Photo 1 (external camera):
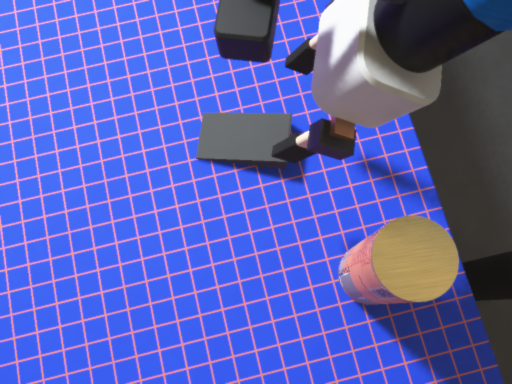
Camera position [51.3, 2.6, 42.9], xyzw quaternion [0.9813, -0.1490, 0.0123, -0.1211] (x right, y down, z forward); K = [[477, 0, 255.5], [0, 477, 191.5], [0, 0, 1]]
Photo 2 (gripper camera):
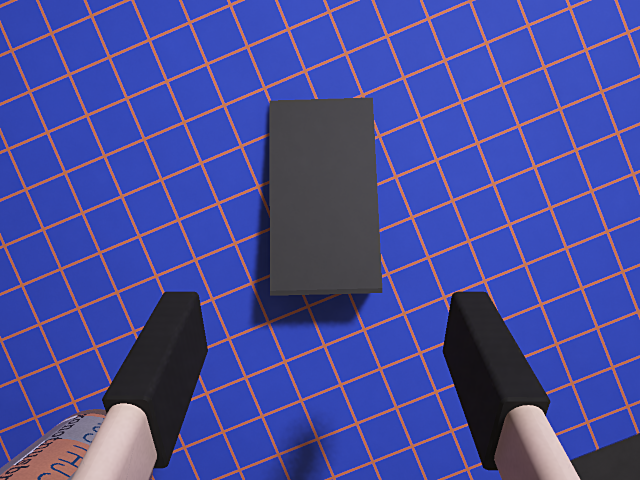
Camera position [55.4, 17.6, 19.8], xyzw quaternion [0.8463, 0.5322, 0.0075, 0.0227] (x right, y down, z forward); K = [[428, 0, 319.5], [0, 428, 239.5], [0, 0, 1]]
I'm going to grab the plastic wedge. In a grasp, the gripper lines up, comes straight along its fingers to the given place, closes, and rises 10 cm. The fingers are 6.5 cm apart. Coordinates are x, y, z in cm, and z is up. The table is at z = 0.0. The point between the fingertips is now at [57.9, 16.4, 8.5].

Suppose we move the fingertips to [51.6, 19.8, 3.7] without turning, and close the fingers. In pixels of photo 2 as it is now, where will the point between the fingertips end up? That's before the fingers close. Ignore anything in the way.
[332, 102]

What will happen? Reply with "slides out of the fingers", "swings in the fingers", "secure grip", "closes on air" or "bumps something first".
closes on air
